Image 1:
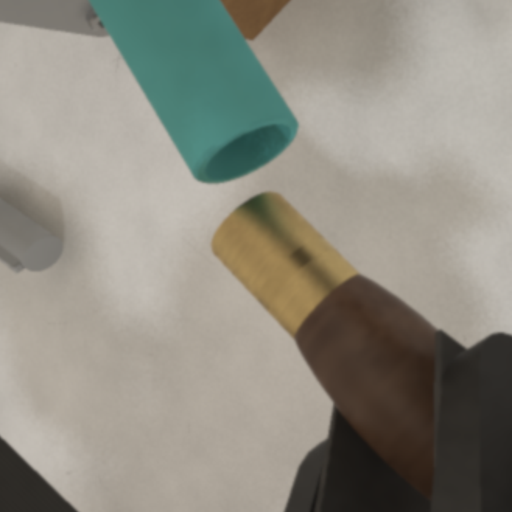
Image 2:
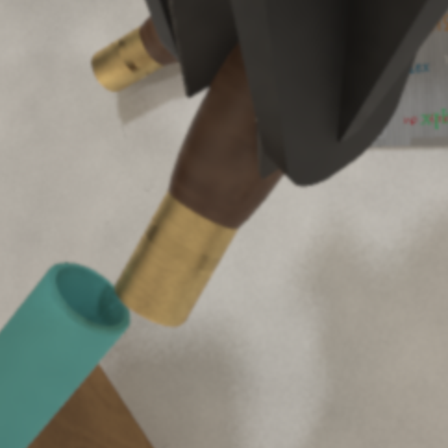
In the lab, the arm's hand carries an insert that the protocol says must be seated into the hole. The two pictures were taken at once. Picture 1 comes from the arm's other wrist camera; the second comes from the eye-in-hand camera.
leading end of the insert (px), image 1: (246, 221)
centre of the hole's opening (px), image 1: (249, 152)
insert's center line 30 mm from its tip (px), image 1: (413, 393)
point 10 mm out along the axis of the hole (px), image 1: (291, 219)
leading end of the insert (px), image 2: (149, 305)
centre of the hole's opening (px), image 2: (91, 295)
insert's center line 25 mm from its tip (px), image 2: (237, 148)
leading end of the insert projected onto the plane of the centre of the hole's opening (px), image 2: (125, 333)
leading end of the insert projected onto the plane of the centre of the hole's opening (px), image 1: (224, 185)
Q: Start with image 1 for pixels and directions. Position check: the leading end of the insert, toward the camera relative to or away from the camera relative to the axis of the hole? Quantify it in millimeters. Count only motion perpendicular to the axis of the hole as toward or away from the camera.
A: away, 6 mm
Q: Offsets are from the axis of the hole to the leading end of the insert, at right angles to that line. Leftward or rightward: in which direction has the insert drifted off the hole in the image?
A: Leftward
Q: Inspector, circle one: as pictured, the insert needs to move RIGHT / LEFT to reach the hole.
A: Right
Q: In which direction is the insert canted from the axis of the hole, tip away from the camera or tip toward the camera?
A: away
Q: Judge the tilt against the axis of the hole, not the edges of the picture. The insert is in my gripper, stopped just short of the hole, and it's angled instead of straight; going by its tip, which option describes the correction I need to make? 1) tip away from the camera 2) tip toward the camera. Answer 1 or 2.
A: 2
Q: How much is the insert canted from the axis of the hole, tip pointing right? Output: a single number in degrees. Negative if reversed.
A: -12
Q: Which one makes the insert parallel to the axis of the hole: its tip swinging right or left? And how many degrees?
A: right, 12°
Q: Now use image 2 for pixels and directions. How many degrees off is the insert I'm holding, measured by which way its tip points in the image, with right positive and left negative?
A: 10°
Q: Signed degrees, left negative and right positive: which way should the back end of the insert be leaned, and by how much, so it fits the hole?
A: +10°
